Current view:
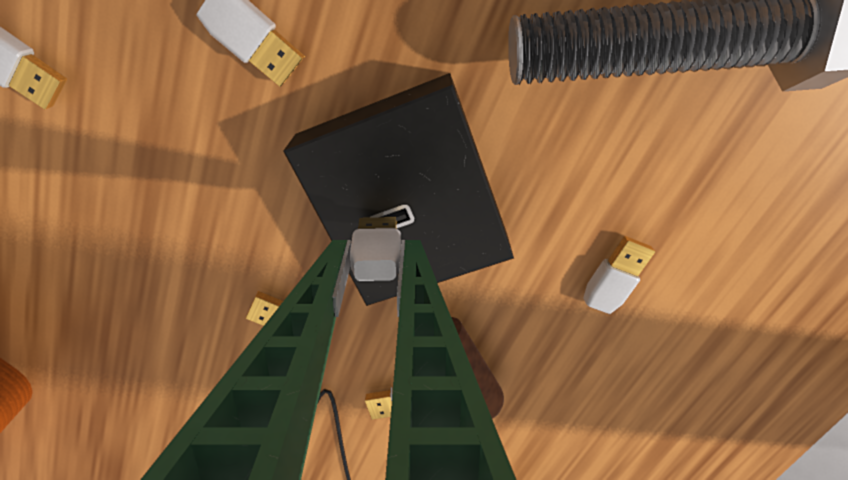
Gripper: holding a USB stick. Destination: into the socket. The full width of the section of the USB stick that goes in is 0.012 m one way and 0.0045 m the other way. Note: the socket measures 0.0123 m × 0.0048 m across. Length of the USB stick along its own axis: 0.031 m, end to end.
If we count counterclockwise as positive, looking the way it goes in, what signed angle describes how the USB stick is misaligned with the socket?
-21.2°

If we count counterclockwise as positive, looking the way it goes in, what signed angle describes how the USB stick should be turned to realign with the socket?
21.2°

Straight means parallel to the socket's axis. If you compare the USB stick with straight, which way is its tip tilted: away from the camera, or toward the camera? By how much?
Away from the camera, 1.8 degrees

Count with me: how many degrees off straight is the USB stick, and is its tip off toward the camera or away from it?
1.8 degrees, away from the camera.

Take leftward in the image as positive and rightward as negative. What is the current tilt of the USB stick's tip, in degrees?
3.0°

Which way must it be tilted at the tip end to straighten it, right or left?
right

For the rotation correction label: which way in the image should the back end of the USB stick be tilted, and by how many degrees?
Left, 3.0°

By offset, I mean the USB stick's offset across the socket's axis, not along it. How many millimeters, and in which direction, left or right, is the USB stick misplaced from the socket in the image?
4.2 mm, left

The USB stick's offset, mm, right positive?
-4.2 mm
